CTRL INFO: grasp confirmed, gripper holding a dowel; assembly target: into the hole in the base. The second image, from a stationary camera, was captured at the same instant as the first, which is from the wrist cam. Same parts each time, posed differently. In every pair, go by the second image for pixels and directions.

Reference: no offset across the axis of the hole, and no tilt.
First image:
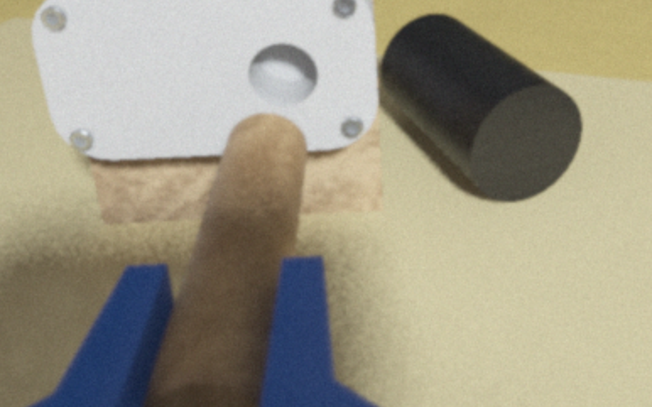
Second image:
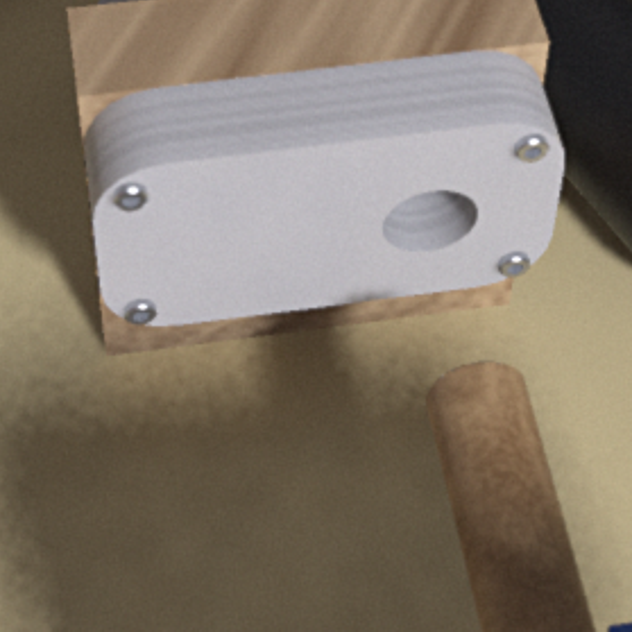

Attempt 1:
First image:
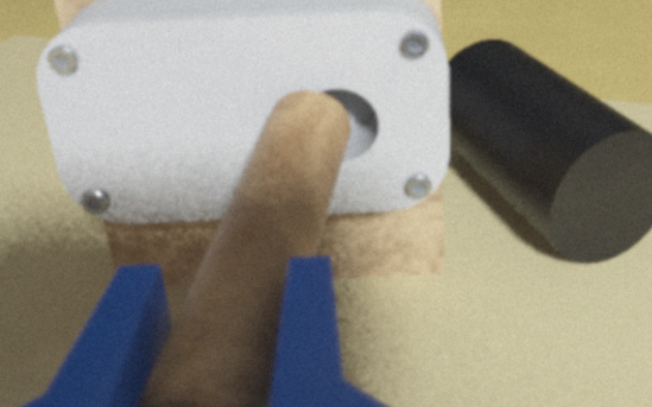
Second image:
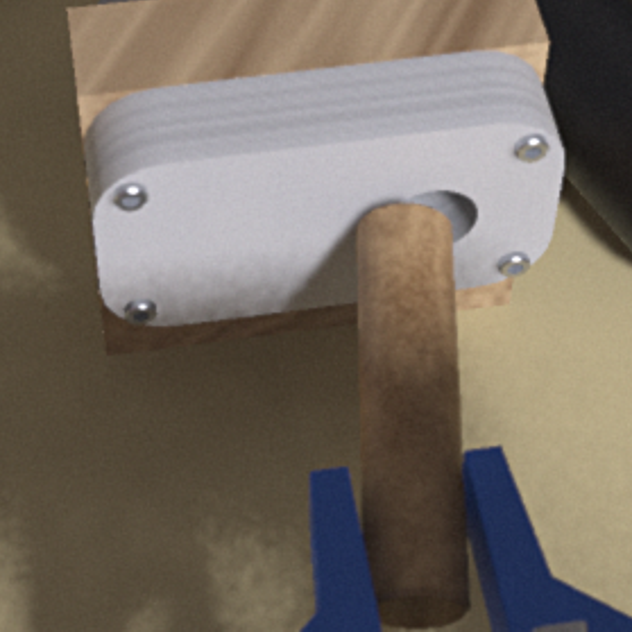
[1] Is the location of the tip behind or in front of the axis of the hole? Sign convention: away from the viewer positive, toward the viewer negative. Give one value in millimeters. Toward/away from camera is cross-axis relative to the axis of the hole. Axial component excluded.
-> -2.6
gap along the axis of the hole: 1.4 mm

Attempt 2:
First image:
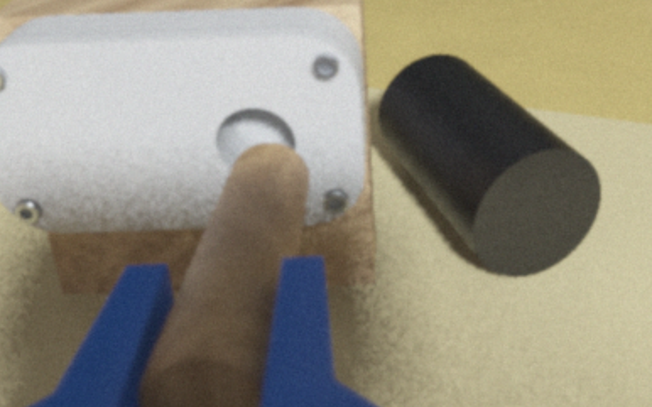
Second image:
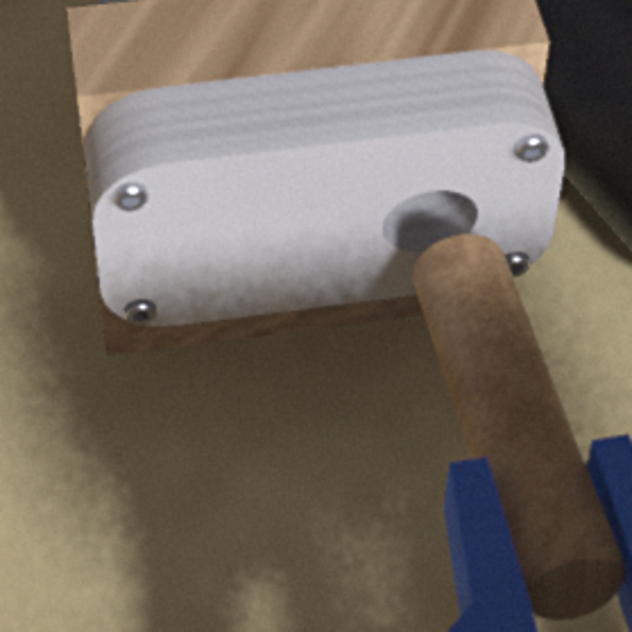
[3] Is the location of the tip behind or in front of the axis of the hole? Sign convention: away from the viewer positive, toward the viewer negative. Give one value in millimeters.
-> 4.3
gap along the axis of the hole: 5.5 mm

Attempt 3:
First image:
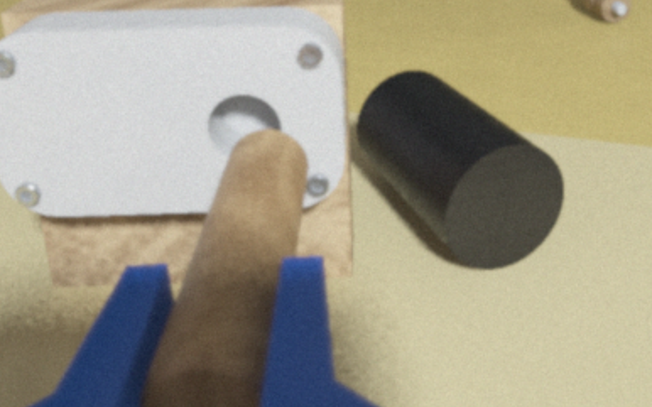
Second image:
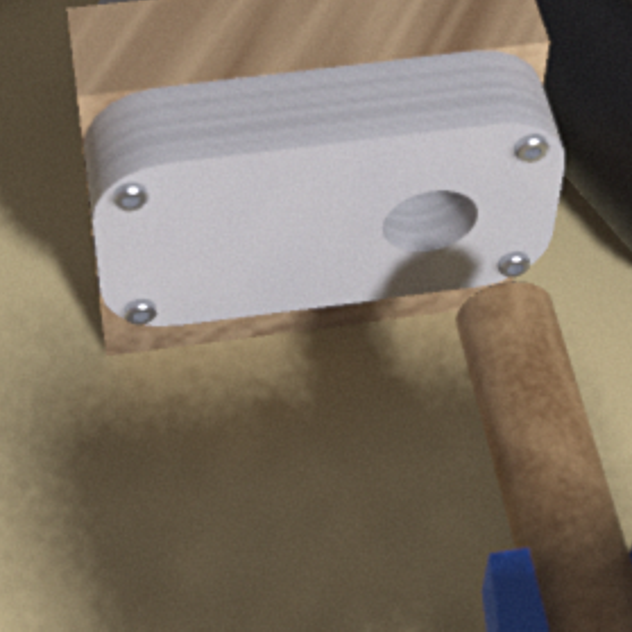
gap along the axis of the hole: 17.0 mm

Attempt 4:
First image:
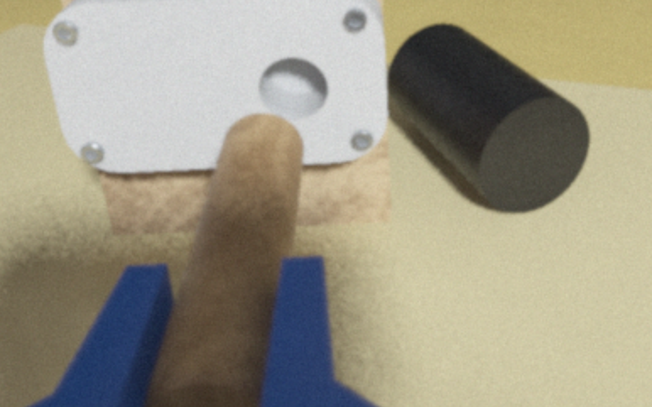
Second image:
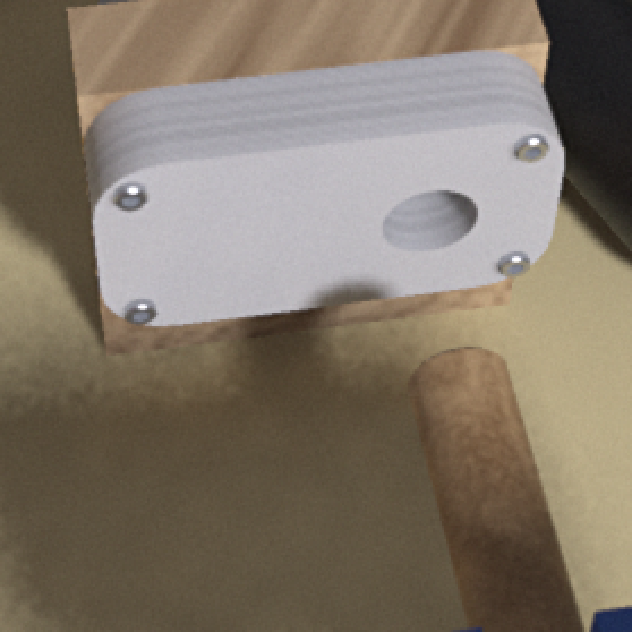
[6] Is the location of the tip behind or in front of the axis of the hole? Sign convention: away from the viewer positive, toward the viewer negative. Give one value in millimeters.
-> -3.4
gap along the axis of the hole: 28.1 mm
